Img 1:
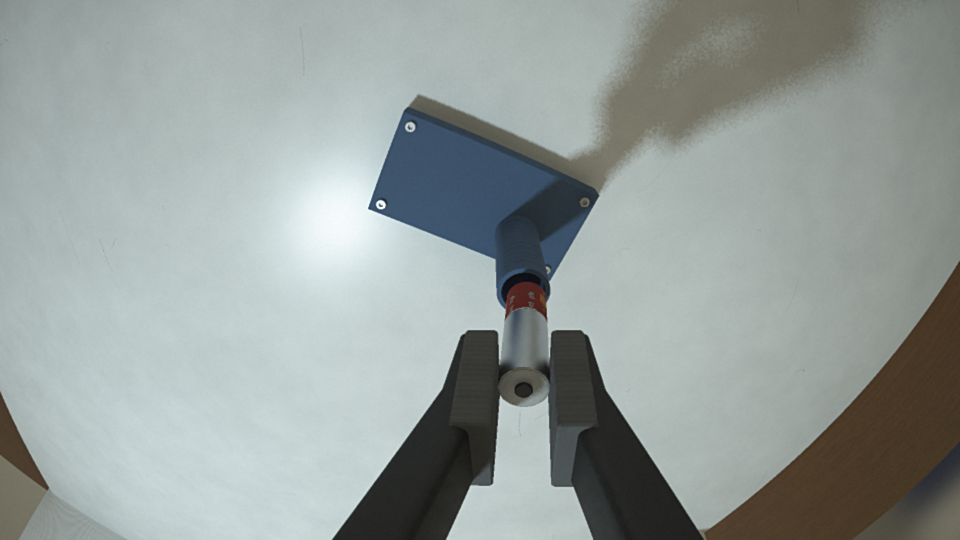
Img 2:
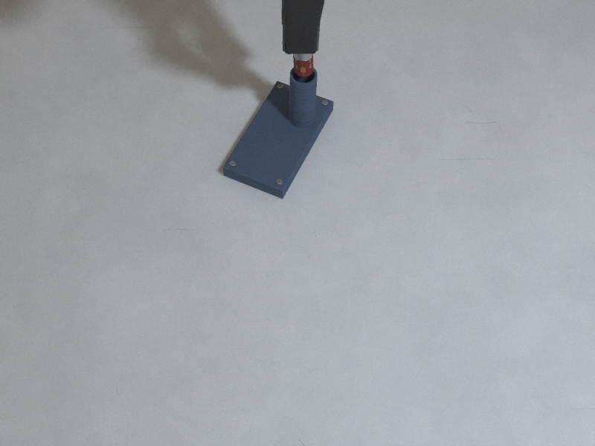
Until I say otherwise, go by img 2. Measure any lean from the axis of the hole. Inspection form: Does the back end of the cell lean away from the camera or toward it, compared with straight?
The back end leans 5° toward the camera.

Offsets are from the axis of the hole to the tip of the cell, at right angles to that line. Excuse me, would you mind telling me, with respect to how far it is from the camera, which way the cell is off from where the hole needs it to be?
Too far from the camera

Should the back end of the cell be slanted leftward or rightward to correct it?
It should be slanted rightward.

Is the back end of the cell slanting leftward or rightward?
It slants leftward.

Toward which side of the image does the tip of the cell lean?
Right
